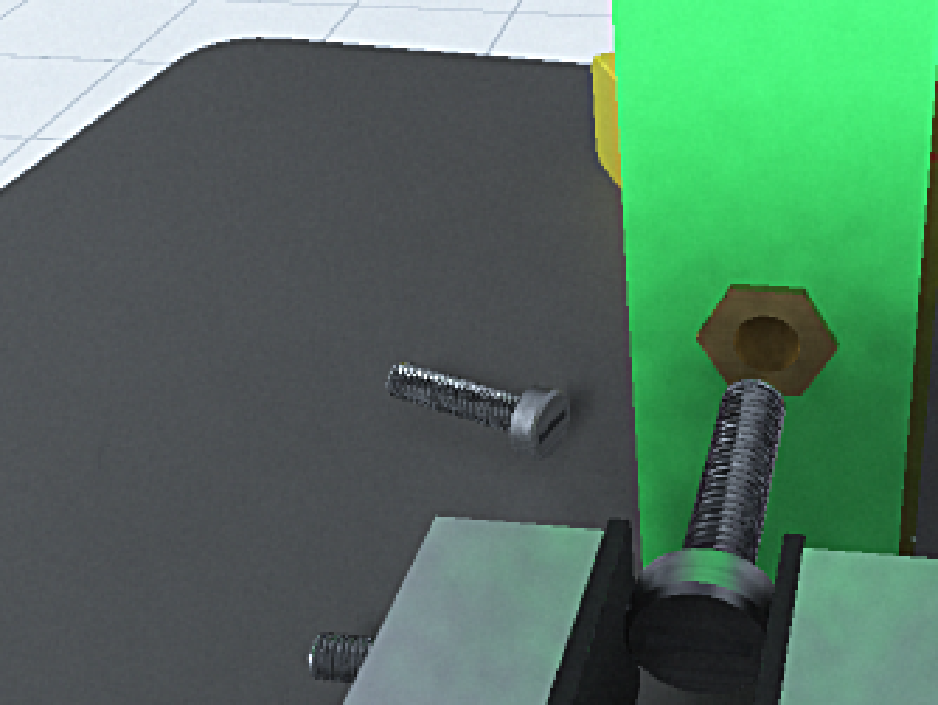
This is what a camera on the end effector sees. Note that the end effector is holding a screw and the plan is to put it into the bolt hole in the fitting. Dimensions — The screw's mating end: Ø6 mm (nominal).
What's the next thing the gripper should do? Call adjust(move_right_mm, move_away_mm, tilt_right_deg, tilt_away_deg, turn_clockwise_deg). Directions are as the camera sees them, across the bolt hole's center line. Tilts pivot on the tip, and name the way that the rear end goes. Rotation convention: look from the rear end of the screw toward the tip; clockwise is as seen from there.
adjust(0.0, 0.0, 0, 0, 0)
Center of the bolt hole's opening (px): (766, 344)
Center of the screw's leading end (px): (753, 404)
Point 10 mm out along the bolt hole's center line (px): (752, 407)
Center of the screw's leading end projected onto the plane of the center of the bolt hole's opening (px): (766, 344)
